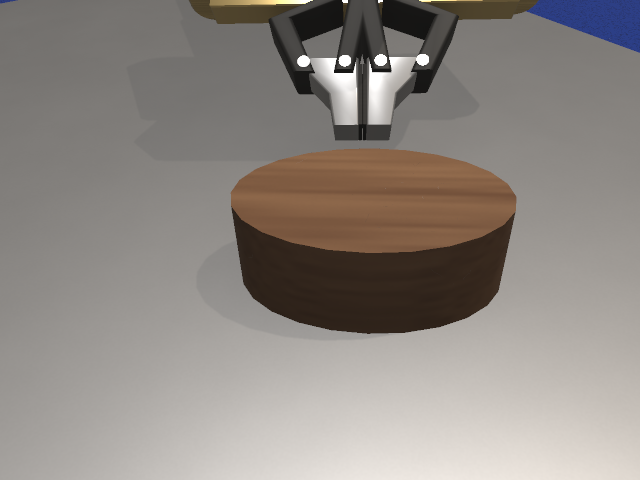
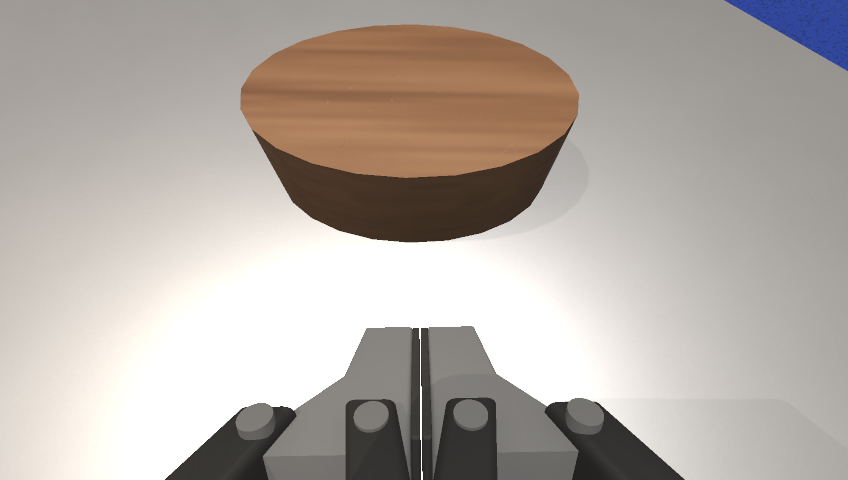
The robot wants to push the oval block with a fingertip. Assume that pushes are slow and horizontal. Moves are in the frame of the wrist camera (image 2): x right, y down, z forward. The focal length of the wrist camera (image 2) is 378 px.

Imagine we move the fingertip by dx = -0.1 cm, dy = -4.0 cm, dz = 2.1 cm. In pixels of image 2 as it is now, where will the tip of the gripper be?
[416, 173]

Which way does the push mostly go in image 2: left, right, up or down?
up

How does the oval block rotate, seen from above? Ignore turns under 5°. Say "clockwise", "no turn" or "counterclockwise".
no turn

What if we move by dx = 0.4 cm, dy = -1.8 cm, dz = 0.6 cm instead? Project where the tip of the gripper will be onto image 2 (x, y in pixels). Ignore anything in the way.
[439, 267]

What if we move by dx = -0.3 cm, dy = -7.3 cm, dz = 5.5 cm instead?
[411, 96]

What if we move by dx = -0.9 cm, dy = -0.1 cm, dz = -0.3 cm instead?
[373, 360]

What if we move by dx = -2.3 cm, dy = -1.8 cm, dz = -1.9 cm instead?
[263, 276]

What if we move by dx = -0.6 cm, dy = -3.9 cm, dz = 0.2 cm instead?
[389, 165]

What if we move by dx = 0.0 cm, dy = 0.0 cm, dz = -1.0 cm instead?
[419, 377]
